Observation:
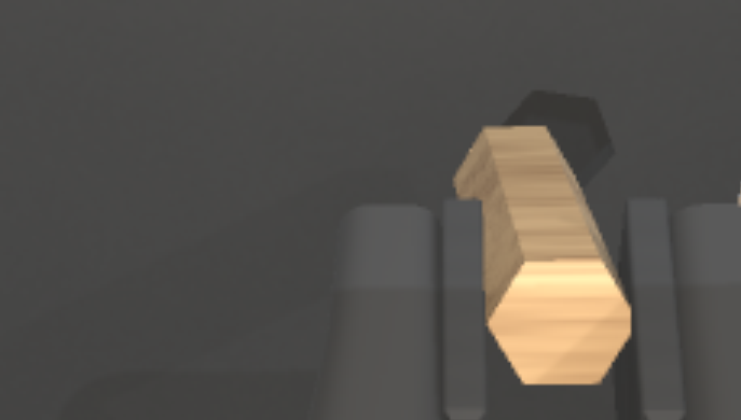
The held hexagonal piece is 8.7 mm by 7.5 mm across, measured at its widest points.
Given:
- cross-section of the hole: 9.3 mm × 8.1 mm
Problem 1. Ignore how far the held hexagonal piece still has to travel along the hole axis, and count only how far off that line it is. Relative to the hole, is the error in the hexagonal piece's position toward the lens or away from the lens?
Toward the lens

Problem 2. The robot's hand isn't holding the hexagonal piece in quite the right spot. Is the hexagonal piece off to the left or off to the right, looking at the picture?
It's off to the left.

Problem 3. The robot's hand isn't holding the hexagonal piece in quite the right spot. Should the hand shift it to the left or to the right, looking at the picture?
It should shift it to the right.

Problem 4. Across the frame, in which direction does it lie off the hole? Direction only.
left

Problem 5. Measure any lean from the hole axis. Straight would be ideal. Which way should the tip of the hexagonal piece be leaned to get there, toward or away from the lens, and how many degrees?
Toward the lens, 6.9°

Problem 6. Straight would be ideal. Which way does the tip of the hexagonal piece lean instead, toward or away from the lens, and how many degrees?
Away from the lens, 6.9°

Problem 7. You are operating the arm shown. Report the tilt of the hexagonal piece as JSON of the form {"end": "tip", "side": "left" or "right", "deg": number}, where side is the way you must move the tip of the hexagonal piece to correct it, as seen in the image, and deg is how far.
{"end": "tip", "side": "right", "deg": 3.0}

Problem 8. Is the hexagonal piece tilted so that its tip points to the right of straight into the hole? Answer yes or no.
no

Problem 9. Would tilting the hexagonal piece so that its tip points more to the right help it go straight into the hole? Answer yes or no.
yes

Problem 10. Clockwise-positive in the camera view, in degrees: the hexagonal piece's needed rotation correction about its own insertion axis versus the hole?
9.5°

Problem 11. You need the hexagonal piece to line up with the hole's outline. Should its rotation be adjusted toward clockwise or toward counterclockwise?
It should be adjusted toward clockwise.

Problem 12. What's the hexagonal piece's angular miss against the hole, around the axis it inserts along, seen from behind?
9.5 degrees counterclockwise
